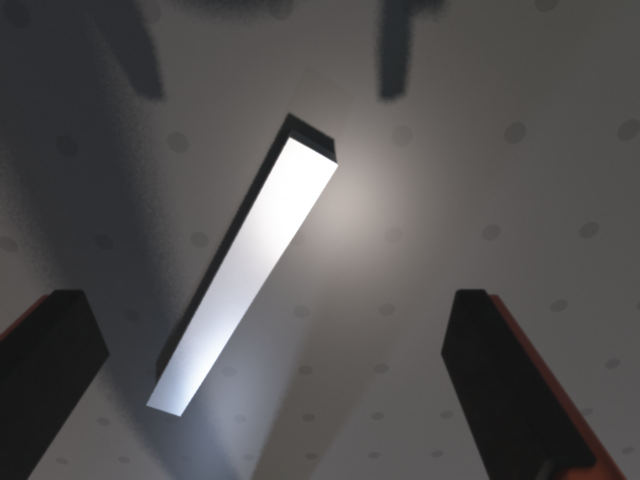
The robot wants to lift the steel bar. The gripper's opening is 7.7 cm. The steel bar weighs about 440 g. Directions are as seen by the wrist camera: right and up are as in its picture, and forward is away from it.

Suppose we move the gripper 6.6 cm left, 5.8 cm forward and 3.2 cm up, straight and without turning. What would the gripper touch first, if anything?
Nothing
